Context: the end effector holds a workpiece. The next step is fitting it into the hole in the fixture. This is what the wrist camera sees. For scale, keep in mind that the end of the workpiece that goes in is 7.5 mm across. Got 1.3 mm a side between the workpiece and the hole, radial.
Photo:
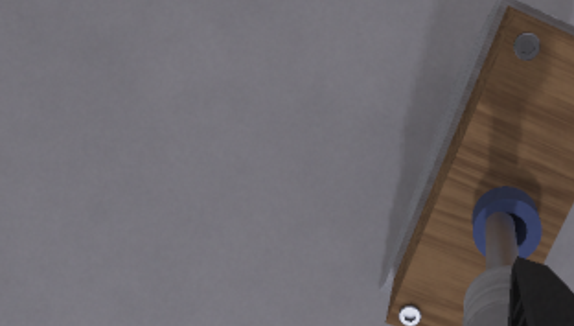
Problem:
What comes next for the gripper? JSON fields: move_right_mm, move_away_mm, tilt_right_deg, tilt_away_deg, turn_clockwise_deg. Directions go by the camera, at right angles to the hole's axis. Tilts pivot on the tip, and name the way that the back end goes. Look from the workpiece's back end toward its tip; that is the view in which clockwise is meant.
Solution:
{"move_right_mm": 1.7, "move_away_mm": 2.9, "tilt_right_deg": 1, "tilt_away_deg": 1, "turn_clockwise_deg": 0}

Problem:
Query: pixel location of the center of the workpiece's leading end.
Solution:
(499, 226)

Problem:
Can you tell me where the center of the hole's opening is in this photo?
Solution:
(507, 232)

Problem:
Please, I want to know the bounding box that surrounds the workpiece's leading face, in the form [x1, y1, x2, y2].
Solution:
[484, 211, 514, 239]

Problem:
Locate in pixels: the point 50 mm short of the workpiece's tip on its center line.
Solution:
(507, 313)

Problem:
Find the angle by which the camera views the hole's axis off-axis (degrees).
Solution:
21 degrees

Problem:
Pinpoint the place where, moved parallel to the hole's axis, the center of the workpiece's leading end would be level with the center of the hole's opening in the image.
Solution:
(499, 222)

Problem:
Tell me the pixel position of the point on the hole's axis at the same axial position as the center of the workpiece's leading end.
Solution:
(508, 235)

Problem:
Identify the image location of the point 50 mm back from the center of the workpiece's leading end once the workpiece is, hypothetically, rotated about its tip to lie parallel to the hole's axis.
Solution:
(513, 316)

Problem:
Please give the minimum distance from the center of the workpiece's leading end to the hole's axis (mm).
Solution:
3 mm
